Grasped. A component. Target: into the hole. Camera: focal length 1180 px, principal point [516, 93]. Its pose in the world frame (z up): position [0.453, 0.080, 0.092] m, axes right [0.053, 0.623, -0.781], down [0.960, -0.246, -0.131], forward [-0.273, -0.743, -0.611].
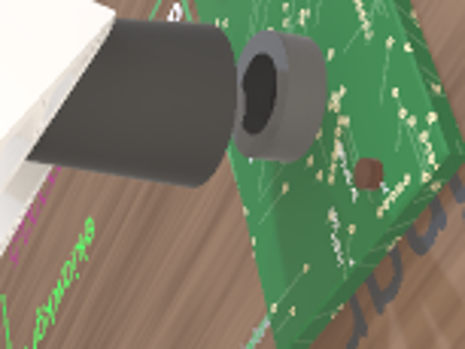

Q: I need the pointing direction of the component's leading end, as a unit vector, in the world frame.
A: [-0.03, -0.03, -1.00]
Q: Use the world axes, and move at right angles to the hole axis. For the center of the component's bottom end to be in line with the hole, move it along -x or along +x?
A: -x
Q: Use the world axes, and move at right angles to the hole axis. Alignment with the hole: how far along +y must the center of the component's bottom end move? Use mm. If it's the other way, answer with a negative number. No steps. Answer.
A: -2.7
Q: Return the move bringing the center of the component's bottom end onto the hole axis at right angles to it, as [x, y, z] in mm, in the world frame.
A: [-3.8, -2.7, 0.0]
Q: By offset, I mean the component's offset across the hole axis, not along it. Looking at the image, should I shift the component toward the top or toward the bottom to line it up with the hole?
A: Shift it toward the top of the image.
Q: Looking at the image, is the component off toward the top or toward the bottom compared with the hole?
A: It's off toward the bottom of the image.
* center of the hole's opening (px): [257, 93]
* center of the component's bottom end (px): [232, 109]
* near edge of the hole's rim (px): [276, 96]
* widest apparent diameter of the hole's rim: 83 px
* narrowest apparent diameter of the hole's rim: 37 px
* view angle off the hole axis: 65°
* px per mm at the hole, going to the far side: 2.8
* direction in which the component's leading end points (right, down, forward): [0.76, 0.11, 0.64]
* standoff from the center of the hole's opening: 5.4 mm
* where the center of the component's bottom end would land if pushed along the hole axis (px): [265, 113]
